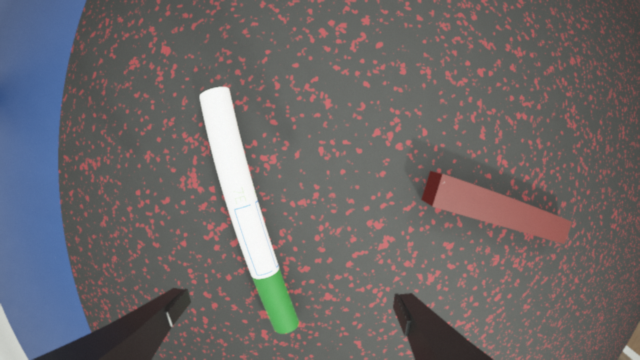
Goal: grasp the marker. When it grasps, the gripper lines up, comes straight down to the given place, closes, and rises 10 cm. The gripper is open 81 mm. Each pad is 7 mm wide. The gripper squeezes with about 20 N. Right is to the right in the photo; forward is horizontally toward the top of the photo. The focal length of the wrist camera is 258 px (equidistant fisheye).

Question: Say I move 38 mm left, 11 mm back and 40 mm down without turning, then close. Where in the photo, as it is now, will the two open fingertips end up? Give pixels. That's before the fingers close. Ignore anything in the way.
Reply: (168, 267) and (301, 276)

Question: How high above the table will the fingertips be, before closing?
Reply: 14 mm

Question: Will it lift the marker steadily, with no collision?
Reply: No

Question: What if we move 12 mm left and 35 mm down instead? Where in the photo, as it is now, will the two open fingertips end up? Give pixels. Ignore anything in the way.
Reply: (199, 258) and (352, 262)

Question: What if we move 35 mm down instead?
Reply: (219, 260) and (376, 261)
